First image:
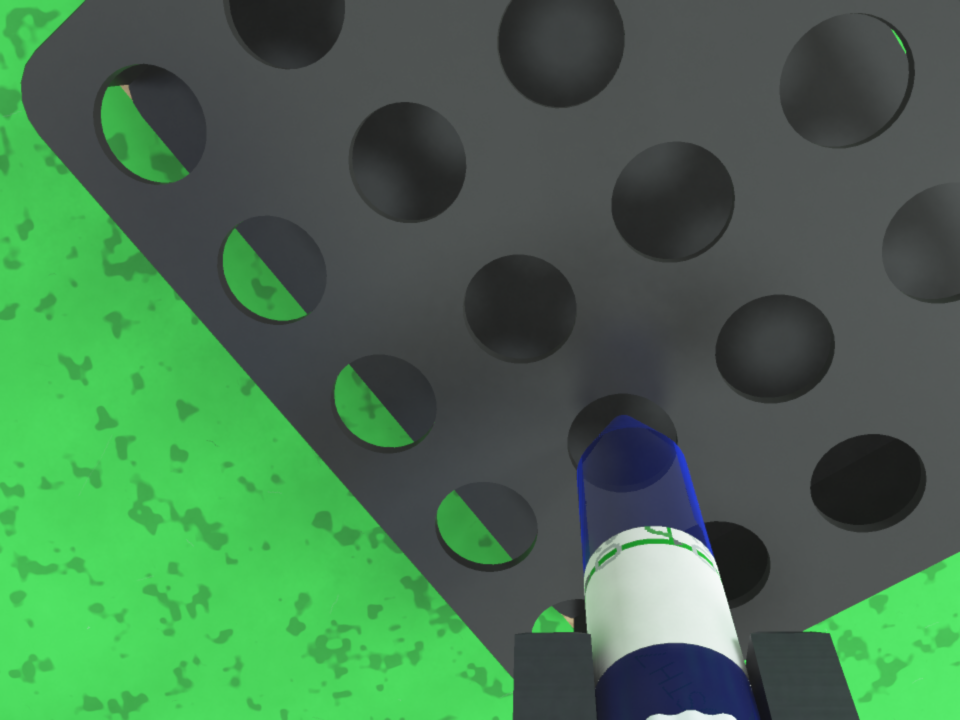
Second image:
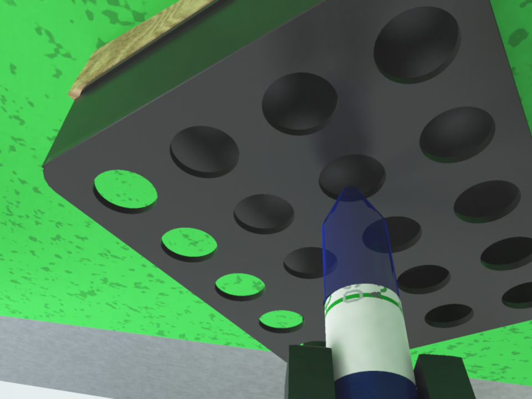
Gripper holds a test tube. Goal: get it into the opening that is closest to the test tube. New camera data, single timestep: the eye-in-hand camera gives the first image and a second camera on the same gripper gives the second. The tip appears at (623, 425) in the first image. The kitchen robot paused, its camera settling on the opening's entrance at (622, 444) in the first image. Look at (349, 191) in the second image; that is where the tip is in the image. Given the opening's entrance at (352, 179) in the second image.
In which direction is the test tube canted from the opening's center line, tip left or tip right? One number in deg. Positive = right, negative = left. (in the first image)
-1.8

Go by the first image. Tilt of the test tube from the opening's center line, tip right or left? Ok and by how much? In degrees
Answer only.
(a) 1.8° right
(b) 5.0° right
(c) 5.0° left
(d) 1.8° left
d
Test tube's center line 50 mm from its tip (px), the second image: (360, 288)
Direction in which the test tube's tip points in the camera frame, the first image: [0.06, -0.42, 0.90]
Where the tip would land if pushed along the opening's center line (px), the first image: (622, 423)
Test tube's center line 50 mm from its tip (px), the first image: (646, 555)
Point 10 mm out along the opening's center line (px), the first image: (624, 462)

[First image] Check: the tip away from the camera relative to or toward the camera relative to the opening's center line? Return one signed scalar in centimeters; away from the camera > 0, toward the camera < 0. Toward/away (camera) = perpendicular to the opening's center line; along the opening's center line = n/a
-0.56

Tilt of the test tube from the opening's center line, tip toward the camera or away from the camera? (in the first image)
Toward

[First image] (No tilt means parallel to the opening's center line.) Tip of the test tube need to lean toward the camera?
No
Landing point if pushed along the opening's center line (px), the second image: (349, 188)
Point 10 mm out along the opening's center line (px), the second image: (354, 197)
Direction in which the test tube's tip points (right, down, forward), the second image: [0.06, -0.66, 0.75]

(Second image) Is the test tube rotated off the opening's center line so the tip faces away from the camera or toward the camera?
Away
